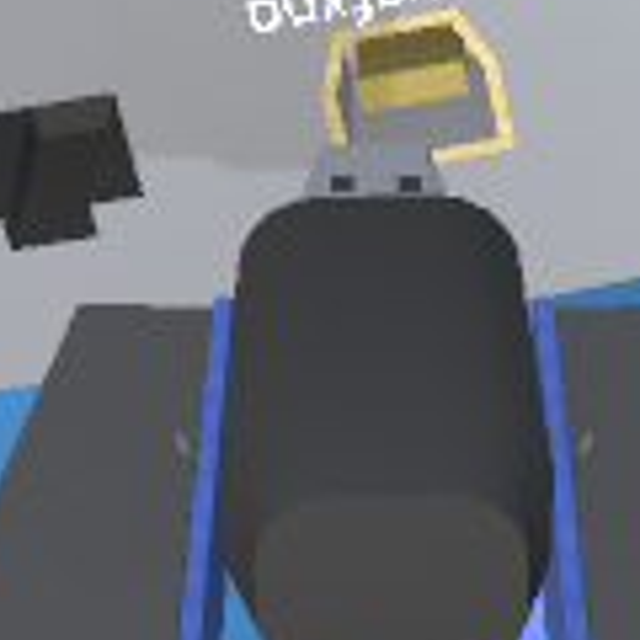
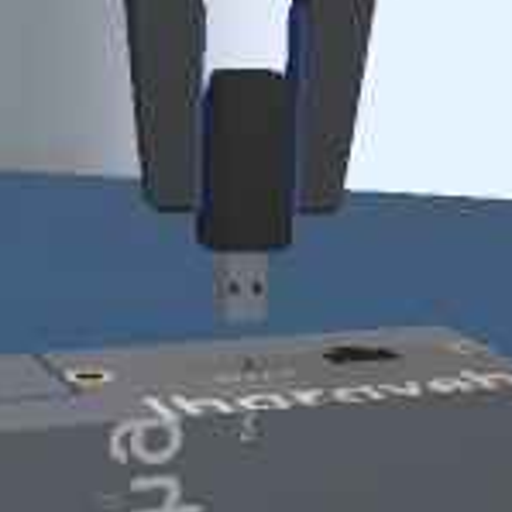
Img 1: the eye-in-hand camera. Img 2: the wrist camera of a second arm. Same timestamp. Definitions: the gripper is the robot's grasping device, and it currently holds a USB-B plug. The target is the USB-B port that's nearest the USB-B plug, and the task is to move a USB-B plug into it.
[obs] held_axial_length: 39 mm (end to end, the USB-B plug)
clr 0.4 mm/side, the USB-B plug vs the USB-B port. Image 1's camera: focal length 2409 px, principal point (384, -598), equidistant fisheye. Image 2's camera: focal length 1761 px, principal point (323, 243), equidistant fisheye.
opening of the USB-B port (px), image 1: (412, 92)
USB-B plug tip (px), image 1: (375, 200)
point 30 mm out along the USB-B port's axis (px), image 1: (427, 370)
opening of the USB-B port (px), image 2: (228, 366)
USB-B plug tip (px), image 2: (240, 316)
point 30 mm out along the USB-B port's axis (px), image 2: (235, 175)
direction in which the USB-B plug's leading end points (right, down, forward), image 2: [-0.05, 0.97, 0.25]
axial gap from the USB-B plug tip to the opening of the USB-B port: 7 mm
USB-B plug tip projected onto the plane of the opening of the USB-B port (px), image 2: (238, 360)
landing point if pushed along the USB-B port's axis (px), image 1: (373, 142)
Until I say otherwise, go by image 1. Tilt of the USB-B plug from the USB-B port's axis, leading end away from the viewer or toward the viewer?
away
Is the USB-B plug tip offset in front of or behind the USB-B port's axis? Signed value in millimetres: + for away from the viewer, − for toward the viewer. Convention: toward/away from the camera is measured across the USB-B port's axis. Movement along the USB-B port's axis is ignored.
3
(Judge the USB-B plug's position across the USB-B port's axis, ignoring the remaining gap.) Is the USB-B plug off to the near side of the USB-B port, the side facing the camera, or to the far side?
far
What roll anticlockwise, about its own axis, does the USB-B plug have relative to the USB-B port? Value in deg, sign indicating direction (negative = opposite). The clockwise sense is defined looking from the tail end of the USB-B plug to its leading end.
-12
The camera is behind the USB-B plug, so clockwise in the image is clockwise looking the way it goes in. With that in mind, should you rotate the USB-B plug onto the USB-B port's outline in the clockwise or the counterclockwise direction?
Rotate it in the counterclockwise direction.
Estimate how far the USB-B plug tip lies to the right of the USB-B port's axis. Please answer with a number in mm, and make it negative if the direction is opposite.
-2
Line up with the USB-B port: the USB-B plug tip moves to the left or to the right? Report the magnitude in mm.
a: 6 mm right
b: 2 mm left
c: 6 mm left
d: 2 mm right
d
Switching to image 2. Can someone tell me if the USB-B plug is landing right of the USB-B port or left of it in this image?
It's landing right of it.
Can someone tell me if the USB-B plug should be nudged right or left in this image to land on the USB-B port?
It should be nudged left.
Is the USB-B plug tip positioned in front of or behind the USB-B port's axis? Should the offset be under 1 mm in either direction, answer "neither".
behind
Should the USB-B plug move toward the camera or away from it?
toward
